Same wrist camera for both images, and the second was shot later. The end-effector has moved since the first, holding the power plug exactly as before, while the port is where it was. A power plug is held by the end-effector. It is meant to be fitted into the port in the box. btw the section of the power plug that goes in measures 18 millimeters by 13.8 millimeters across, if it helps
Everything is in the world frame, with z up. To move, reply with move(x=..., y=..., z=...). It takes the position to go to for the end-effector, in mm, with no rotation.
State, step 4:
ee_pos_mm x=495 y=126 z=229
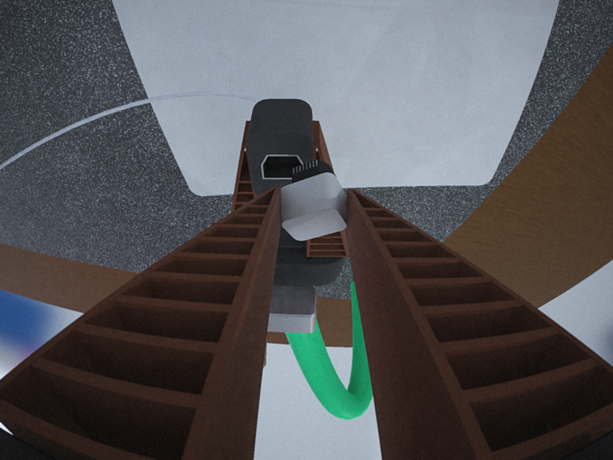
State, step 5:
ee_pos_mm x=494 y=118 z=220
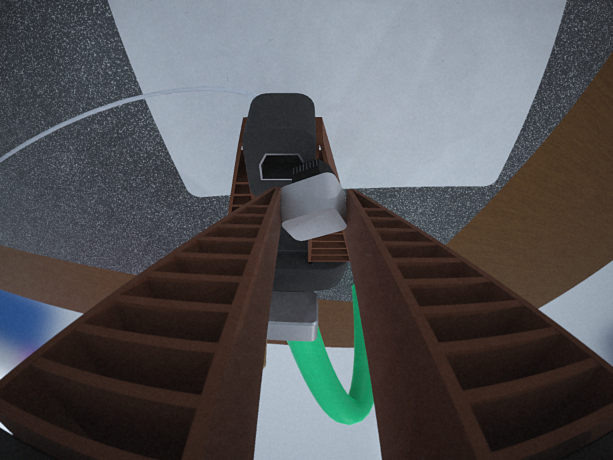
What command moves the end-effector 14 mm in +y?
move(x=494, y=132, z=220)
